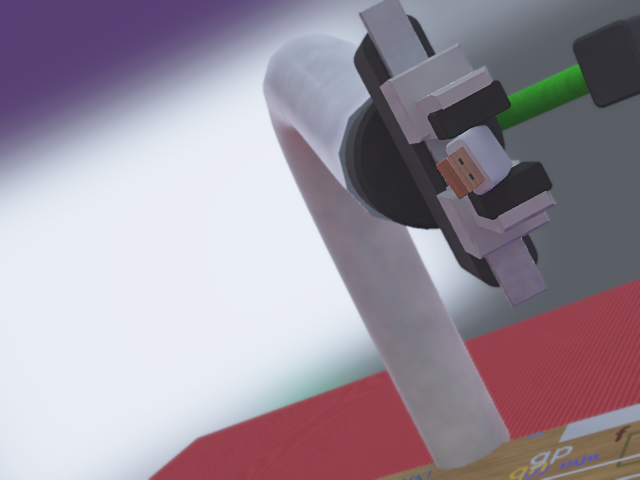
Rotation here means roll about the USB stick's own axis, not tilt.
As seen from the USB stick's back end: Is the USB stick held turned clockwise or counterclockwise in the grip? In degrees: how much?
Clockwise, 8 deg
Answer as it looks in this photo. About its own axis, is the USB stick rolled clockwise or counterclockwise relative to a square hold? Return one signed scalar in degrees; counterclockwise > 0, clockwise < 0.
+8
